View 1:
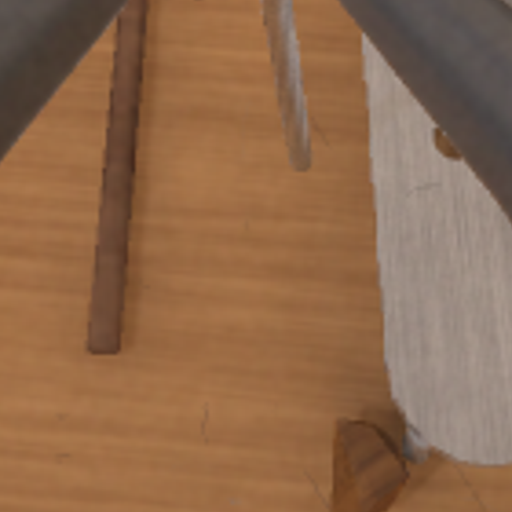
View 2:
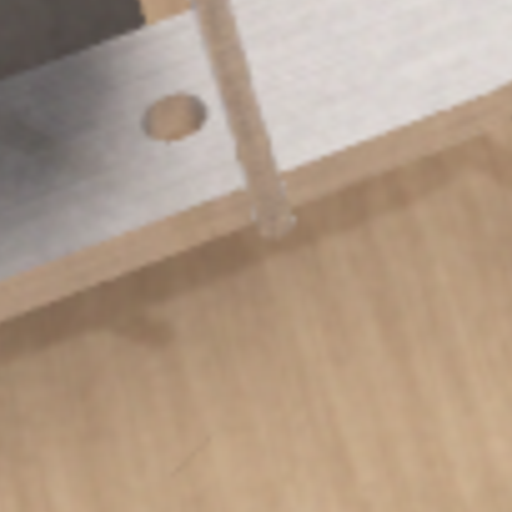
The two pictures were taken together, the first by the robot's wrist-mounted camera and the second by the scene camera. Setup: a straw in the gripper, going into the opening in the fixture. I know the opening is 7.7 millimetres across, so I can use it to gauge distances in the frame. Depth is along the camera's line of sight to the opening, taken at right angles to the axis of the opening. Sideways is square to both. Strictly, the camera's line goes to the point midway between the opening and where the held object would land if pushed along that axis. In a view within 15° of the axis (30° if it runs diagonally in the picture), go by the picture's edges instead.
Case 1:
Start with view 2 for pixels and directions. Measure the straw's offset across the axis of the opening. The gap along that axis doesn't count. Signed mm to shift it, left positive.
7.7 mm
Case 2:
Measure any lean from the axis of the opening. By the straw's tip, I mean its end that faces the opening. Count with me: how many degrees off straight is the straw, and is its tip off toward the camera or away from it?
2 degrees, away from the camera.
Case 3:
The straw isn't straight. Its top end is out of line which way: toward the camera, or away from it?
toward
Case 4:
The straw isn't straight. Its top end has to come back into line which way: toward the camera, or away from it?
away
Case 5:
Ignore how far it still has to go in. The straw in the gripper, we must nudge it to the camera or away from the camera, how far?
Away from the camera, 25.9 mm.
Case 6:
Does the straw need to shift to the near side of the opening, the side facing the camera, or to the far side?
far
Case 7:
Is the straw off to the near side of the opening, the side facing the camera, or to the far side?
near
